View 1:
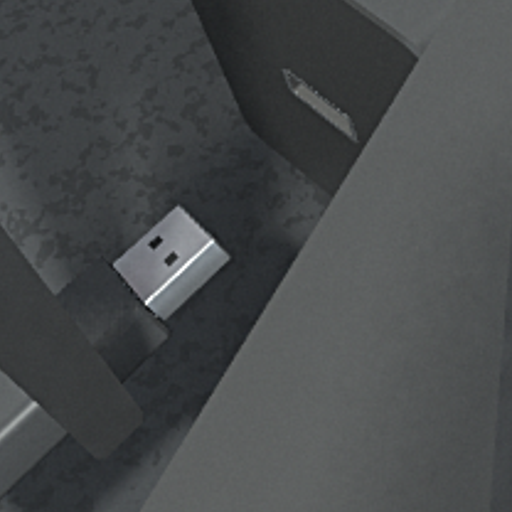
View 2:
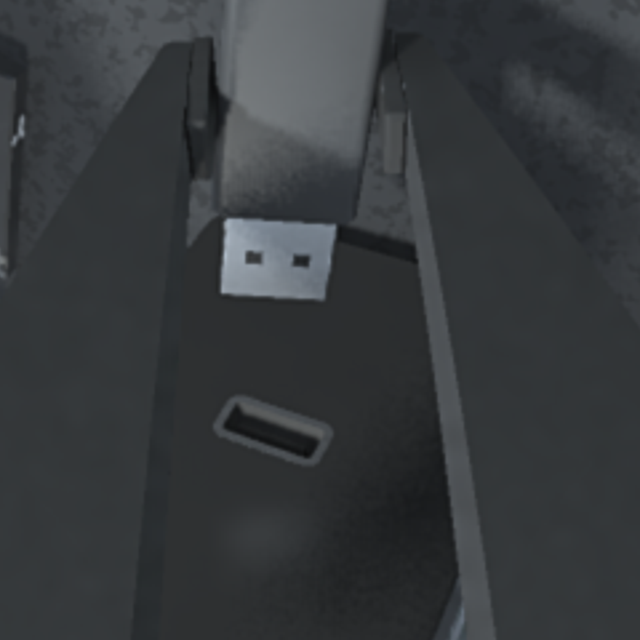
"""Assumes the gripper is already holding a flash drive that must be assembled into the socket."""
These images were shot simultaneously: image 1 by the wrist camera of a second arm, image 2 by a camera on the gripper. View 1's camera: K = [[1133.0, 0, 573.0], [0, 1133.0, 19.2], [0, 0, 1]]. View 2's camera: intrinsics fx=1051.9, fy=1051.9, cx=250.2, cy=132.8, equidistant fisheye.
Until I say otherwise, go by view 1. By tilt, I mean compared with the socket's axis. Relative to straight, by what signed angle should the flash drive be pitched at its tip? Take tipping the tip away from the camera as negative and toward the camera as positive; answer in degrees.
-7°
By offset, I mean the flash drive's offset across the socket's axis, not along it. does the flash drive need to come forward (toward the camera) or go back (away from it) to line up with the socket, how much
forward, 2 mm
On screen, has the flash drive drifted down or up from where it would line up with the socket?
Down
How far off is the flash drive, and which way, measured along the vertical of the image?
2 mm toward the bottom
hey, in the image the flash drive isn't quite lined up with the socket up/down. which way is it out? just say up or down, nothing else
down
